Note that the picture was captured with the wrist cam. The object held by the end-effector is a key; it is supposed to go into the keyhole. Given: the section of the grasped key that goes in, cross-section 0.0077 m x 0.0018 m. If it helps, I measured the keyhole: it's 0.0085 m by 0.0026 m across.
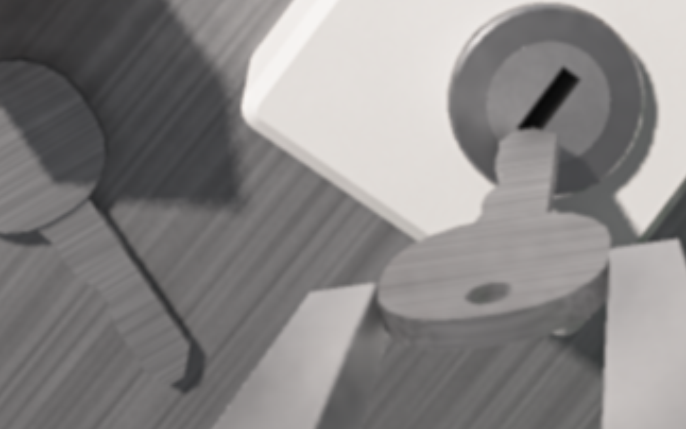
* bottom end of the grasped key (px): (524, 137)
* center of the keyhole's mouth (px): (548, 103)
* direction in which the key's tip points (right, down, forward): [0.00, -0.30, 0.95]
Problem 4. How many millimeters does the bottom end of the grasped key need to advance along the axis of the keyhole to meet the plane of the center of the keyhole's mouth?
Can't tell exactly from nearly end-on: probably 0 to 16 mm. A side view would settle it.
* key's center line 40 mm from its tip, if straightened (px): (593, 236)
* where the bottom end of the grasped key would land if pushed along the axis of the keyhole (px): (524, 136)
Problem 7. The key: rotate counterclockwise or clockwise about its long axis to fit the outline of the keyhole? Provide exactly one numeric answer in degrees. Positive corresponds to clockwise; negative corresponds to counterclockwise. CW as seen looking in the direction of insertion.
-42
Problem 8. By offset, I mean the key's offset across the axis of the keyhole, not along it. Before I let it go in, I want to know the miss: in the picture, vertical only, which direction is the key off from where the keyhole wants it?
Down
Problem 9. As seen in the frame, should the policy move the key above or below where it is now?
Above
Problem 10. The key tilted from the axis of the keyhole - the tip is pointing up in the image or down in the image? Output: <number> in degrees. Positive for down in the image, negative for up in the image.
-7
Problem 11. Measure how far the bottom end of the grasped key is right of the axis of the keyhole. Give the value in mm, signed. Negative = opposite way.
-2.8
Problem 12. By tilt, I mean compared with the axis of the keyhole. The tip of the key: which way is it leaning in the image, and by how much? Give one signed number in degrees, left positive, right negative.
-12°
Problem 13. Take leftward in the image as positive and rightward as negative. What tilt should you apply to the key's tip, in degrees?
12°
